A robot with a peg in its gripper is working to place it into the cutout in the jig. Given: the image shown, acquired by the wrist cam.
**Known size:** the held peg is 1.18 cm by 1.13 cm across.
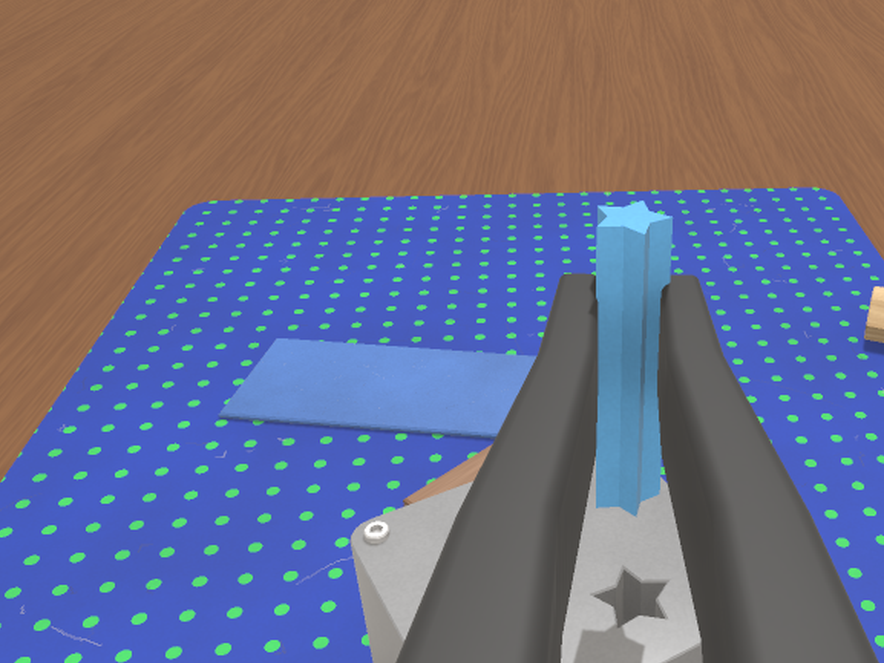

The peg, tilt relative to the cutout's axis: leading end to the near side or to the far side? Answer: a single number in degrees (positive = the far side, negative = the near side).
0
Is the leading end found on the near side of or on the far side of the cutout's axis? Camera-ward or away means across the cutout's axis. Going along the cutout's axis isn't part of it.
Far side
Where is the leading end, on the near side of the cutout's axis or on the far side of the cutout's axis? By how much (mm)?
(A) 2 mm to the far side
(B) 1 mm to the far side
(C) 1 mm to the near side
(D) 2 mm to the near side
B
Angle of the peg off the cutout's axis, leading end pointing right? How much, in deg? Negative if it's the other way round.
0
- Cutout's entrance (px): (633, 596)
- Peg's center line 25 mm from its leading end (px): (627, 378)
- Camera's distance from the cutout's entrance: 19.0 cm
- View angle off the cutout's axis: 43°
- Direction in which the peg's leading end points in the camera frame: [-0.02, 0.84, 0.54]
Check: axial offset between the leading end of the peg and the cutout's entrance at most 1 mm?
No
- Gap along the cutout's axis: 25 mm
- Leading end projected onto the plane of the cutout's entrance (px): (622, 593)
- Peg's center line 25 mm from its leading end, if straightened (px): (627, 378)
